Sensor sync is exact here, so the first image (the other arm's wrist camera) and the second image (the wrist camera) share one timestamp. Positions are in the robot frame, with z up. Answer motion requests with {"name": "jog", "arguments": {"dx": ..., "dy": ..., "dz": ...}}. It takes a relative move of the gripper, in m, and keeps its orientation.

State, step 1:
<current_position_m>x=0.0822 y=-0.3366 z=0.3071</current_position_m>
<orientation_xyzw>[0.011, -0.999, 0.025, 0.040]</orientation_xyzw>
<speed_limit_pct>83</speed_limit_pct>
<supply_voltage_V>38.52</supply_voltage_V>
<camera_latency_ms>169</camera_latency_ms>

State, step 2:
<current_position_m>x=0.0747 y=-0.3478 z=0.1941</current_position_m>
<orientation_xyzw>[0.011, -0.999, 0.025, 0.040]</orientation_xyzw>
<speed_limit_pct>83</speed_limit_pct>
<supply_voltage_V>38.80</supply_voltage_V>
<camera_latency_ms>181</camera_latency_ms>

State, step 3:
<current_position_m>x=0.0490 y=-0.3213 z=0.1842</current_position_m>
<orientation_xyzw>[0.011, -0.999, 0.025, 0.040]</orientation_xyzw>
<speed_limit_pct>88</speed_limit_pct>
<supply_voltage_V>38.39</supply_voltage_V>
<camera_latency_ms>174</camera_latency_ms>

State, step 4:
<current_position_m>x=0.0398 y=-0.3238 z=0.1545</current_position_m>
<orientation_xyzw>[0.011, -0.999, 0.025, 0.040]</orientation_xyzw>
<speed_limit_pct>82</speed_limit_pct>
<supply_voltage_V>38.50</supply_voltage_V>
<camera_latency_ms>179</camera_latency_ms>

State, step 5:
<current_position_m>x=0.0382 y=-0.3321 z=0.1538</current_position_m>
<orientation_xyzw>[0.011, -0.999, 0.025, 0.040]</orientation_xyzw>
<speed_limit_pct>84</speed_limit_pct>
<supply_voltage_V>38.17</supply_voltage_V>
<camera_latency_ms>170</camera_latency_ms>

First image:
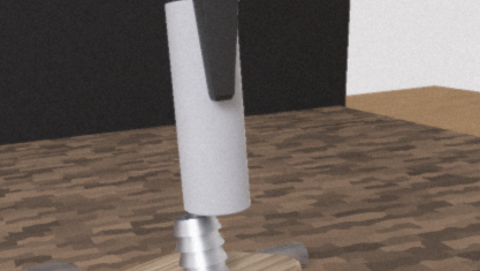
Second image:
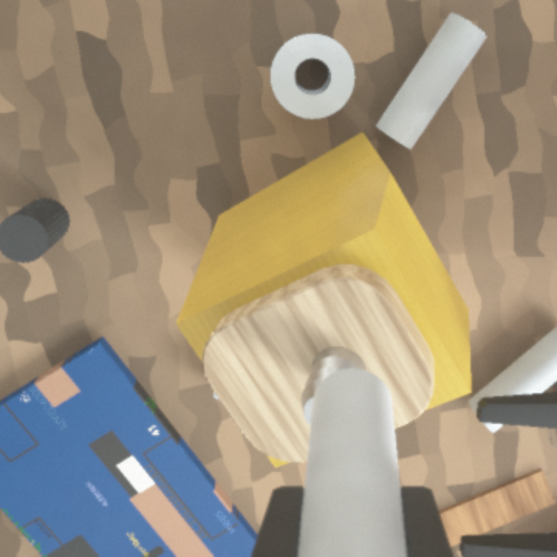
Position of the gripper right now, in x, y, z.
x=0.0382 y=-0.3321 z=0.1538
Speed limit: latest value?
84%
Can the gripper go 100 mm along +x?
{"name": "jog", "arguments": {"dx": 0.1000, "dy": 0.0000, "dz": 0.0000}}
